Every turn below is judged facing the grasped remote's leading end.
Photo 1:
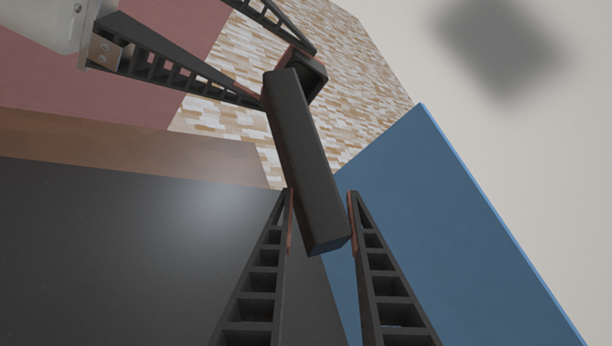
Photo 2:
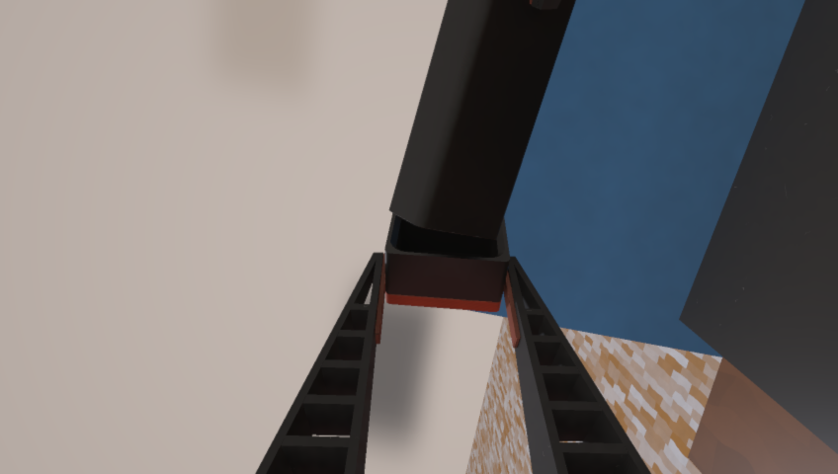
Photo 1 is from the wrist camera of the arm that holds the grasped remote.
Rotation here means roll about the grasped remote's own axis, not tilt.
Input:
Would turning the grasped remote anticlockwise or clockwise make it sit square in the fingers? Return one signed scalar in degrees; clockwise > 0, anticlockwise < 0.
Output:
4

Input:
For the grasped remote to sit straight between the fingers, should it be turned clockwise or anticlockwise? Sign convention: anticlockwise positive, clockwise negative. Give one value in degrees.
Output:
-4
